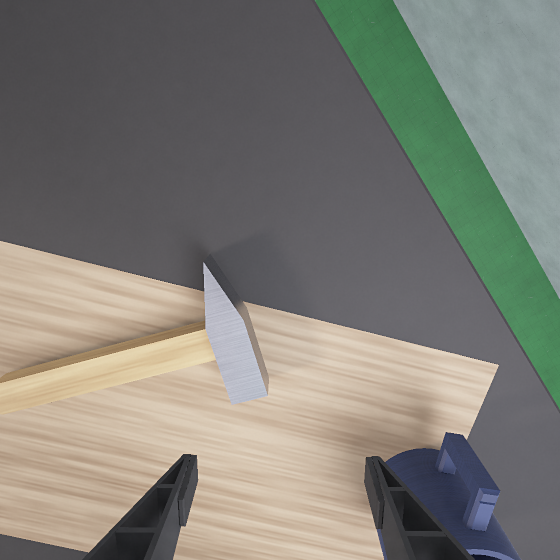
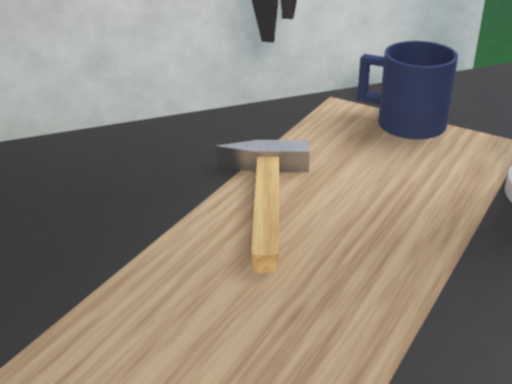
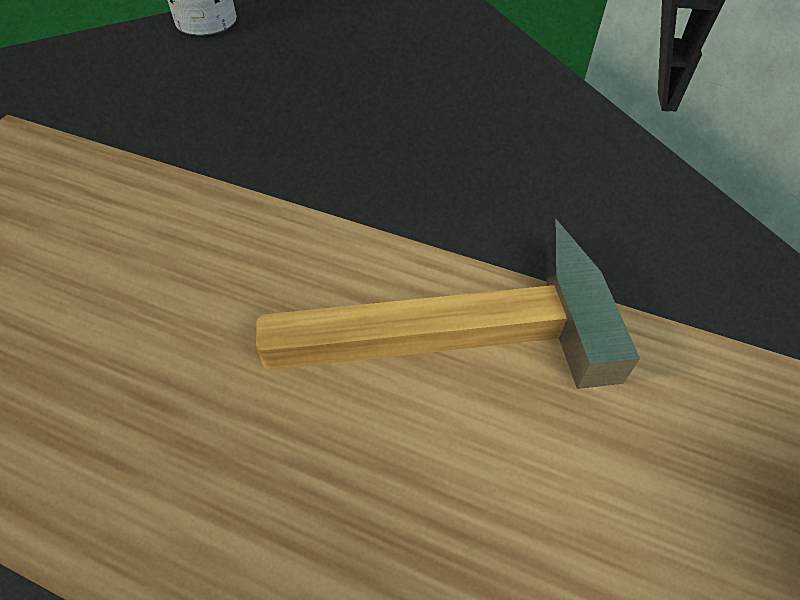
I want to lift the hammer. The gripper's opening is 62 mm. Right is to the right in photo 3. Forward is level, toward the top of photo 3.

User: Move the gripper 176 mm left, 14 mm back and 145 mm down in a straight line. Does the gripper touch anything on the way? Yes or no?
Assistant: Yes
